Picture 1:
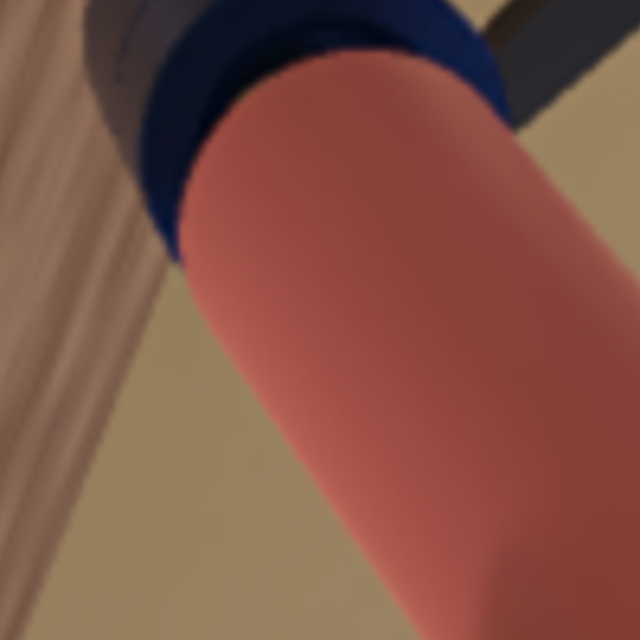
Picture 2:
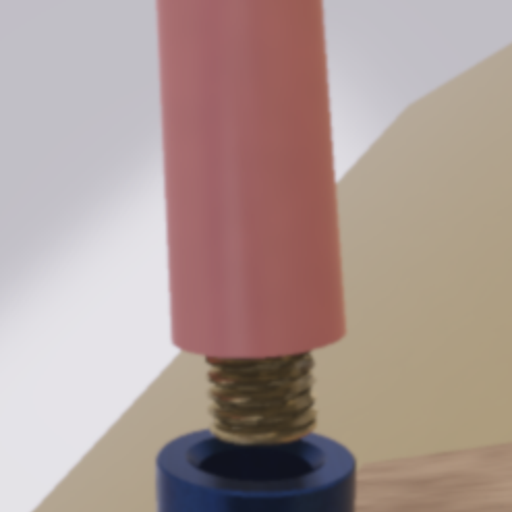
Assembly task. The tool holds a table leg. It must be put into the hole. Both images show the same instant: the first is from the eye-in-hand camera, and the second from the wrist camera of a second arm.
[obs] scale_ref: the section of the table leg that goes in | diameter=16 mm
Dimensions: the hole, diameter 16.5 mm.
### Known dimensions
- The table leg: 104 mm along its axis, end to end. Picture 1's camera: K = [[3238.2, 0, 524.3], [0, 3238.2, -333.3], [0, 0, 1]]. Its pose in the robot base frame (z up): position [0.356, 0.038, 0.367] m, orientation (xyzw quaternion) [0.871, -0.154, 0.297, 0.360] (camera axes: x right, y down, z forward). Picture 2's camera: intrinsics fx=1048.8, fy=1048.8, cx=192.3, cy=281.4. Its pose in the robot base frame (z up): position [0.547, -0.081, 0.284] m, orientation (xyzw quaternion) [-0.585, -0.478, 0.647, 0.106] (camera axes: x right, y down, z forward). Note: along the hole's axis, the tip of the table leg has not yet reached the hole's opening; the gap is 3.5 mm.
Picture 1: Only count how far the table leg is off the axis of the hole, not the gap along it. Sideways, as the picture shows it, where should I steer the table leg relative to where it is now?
Further right
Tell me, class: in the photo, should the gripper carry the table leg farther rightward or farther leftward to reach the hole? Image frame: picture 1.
It should carry it farther rightward.
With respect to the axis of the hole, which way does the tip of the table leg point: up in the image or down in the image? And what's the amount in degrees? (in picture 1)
2.5 degrees up
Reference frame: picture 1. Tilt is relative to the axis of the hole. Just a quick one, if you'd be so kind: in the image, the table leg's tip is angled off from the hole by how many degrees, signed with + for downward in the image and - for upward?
-2.5°
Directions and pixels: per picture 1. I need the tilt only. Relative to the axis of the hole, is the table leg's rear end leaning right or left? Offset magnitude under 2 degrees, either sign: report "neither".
Right
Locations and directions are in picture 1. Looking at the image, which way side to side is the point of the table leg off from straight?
Left
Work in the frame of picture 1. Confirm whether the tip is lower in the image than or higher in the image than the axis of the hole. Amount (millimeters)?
0.3 mm lower
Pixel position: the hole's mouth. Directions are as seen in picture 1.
(327, 145)
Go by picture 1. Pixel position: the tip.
(309, 163)
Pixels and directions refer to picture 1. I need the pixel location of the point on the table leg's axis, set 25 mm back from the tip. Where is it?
(394, 274)
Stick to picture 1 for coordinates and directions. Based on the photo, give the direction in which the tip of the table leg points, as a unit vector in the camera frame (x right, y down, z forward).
[-0.29, -0.15, 0.94]
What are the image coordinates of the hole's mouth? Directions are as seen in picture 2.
(255, 455)
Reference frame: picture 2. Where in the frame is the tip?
(263, 428)
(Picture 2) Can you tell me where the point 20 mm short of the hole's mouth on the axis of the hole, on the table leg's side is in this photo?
(257, 318)
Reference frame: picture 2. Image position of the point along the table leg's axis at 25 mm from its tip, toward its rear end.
(253, 257)
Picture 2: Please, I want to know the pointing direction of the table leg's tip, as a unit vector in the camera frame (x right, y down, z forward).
[0.07, 0.98, 0.19]
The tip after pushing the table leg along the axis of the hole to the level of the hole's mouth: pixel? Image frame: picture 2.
(263, 451)
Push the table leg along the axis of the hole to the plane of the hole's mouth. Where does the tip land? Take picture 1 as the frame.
(301, 151)
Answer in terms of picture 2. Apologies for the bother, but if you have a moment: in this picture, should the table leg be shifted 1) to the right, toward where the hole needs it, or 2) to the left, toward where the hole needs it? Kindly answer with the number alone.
2
